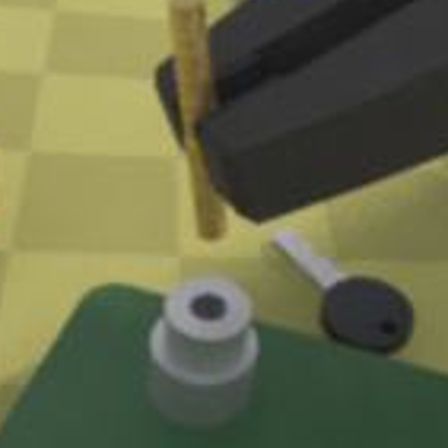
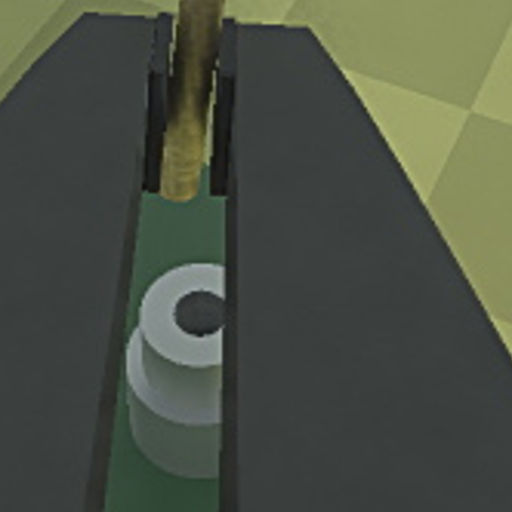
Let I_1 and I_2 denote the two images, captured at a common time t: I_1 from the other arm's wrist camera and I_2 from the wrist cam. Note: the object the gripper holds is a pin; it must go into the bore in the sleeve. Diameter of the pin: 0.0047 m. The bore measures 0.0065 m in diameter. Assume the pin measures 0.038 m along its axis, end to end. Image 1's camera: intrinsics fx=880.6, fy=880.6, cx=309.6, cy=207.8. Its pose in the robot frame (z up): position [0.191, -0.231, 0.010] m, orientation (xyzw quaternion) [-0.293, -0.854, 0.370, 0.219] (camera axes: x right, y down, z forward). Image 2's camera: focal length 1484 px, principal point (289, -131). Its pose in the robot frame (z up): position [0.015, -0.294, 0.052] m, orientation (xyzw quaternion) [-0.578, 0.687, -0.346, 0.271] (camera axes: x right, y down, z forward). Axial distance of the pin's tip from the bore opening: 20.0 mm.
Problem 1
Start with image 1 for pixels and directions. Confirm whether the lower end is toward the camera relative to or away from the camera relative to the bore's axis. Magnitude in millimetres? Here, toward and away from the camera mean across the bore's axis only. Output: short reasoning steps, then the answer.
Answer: Image 1: lower end at (212, 231), bore at (208, 307)
Image 2: lower end at (177, 186), bore at (200, 313)
Let g be the gap along the axis, d the offset away from image 1's camera, and s the offset to the right in image 1
s ≈ -0.8 mm
In image 1 it looks 11.3 mm out along the axis: 0.69 g + 0.72 d = 11.3
In image 2 it looks 13.8 mm out along the axis: 0.58 g - 0.46 d - 0.67 s = 13.8
Solving: g = 20.1 mm, d = -3.5 mm
Final answer: toward, 3.5 mm

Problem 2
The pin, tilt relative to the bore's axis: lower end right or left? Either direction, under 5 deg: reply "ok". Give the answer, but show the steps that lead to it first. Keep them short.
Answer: Lower end at (212, 231)
30 mm back along its center line: (192, 55)
If it were straight, that would be at (232, 60)
The difference has a component of 40.8 px left
At about 7.76 px/mm, that's 40.8 / 7.76 = 5.3 mm
Its top leans asin(5.3 / 30) = 10° that way, so its lower end points right
Final answer: right
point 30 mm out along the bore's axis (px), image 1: (226, 166)
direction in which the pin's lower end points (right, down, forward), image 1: [0.02, 0.78, 0.62]
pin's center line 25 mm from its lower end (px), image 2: (201, 7)
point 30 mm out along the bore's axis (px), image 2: (198, 144)
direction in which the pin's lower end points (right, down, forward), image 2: [-0.14, 0.86, 0.49]
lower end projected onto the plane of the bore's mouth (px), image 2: (180, 295)
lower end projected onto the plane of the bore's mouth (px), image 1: (202, 321)

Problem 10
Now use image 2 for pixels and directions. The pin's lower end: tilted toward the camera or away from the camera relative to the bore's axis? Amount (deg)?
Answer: toward, 8 deg

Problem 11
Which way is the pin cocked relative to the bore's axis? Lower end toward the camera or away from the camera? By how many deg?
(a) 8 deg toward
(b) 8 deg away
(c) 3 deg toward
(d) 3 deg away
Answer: a

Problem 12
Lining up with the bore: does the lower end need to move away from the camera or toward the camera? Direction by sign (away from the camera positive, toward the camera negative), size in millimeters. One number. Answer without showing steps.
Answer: -2.7

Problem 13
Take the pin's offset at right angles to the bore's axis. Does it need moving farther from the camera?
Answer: No.
